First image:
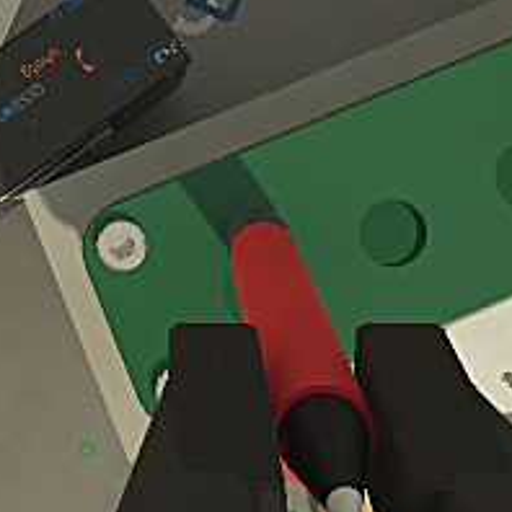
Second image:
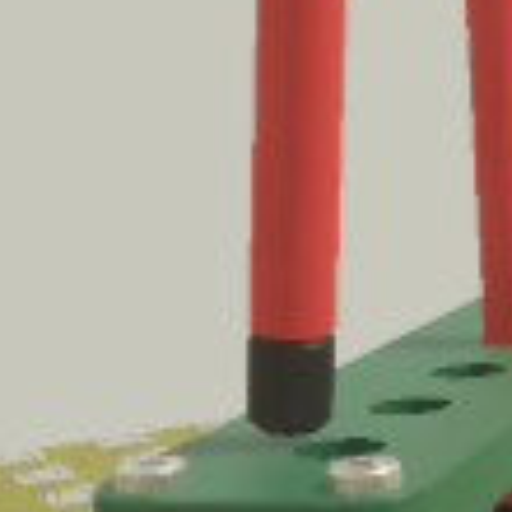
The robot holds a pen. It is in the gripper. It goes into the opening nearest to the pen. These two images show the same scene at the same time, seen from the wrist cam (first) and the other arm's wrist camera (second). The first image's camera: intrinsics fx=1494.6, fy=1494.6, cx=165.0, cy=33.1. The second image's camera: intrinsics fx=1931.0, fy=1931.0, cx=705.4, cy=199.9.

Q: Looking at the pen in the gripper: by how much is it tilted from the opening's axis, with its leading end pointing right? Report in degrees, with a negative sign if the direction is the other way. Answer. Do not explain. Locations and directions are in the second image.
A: -5
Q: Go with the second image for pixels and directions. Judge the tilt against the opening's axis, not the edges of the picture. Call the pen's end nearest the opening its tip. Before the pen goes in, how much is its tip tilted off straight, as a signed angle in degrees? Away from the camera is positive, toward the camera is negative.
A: +7°
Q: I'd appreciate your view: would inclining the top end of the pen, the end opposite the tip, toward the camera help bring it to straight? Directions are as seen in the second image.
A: No
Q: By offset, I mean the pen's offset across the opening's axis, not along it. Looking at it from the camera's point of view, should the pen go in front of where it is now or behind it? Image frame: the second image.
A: front
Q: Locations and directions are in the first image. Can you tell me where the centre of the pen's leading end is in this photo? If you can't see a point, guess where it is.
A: (258, 239)
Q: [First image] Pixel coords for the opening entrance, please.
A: (256, 290)
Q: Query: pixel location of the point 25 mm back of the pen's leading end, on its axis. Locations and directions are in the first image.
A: (271, 281)
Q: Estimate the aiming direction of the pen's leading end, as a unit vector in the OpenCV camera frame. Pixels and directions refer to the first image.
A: [0.00, -0.05, 1.00]
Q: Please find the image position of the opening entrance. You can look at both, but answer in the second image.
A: (338, 448)
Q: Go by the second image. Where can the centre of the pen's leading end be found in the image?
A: (289, 425)
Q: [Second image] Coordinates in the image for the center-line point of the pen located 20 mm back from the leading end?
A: (295, 224)
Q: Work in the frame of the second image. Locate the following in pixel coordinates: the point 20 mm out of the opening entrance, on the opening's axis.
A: (325, 239)
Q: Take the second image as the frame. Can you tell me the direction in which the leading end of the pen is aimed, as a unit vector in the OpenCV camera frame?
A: [-0.07, 0.98, 0.20]
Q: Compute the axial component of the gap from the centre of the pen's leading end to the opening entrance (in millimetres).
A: 2 mm
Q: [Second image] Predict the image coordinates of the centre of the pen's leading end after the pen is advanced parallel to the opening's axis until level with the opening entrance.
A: (290, 442)
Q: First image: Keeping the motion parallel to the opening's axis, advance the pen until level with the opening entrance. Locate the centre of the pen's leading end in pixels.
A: (257, 238)
